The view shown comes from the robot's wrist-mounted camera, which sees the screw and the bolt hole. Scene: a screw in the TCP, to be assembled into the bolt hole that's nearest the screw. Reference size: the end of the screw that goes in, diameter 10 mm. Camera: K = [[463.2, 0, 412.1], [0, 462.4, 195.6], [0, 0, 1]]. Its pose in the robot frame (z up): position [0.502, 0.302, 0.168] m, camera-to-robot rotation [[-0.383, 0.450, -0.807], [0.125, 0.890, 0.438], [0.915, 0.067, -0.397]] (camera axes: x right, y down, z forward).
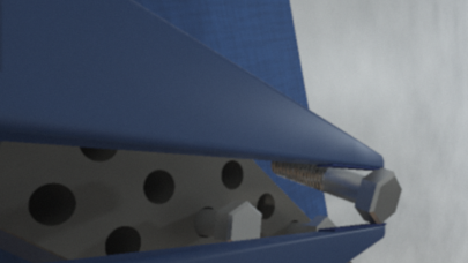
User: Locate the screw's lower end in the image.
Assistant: (280, 161)

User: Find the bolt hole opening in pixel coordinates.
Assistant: (232, 175)

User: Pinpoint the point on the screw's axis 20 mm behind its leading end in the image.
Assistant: (323, 176)

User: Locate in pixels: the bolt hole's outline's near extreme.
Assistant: (221, 174)

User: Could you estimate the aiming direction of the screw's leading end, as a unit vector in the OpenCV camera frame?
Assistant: [-0.85, -0.29, 0.44]

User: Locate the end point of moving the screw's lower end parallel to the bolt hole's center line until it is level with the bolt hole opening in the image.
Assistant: (230, 159)

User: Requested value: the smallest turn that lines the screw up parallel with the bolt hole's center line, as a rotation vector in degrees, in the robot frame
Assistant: [10, -9, 0]

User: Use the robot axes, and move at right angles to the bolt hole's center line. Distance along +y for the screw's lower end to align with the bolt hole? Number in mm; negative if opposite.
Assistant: 5.9

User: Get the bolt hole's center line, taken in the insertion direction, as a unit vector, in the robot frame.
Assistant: [0.00, 0.00, -1.00]

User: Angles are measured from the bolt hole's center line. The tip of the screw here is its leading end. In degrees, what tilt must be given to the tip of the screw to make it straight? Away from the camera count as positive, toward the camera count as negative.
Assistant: -4°

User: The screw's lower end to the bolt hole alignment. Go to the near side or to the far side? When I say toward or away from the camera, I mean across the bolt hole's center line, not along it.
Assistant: far side

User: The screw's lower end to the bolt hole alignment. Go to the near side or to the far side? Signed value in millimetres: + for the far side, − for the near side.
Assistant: 1.4

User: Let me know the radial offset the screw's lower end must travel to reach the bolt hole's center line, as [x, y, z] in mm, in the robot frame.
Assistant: [1.3, 5.9, 0.0]

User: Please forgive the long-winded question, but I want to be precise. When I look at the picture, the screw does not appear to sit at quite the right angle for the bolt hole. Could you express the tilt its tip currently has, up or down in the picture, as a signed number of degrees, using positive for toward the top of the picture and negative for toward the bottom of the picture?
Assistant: +13°

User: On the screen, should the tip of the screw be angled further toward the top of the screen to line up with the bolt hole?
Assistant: No
